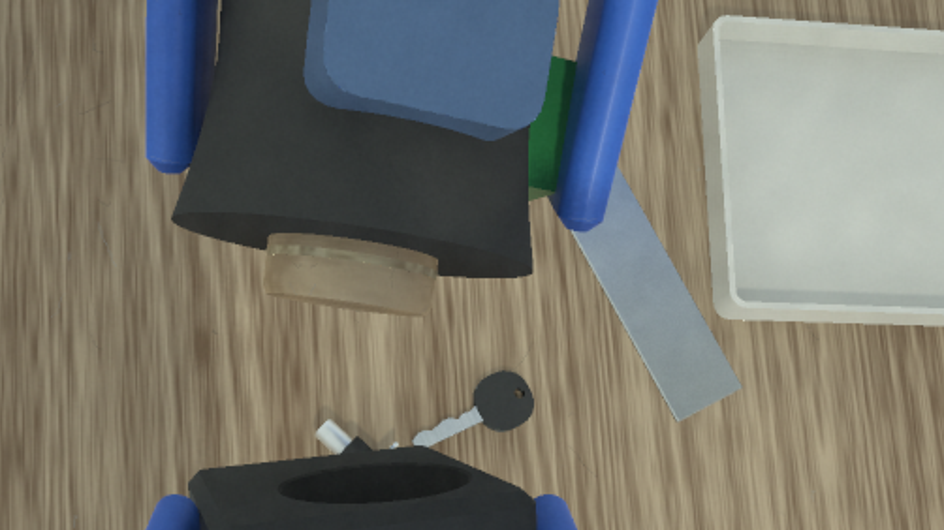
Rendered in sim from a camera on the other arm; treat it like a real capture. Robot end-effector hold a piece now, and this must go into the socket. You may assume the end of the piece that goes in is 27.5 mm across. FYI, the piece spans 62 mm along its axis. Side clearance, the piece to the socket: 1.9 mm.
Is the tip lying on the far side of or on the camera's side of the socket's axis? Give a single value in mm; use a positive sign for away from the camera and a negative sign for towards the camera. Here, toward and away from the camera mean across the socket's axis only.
4.9

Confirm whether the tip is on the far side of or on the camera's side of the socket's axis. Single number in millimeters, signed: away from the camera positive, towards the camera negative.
4.9

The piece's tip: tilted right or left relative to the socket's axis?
Left

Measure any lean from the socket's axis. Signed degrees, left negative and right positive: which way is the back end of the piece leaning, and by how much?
+11.7°

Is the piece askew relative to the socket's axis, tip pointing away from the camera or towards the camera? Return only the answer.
Towards
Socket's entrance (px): (374, 481)
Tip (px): (346, 305)
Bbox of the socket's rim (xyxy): [280, 463, 470, 502]
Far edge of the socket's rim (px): (372, 464)
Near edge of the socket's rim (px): (377, 501)
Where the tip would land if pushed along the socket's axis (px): (358, 476)
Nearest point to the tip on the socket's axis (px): (363, 304)
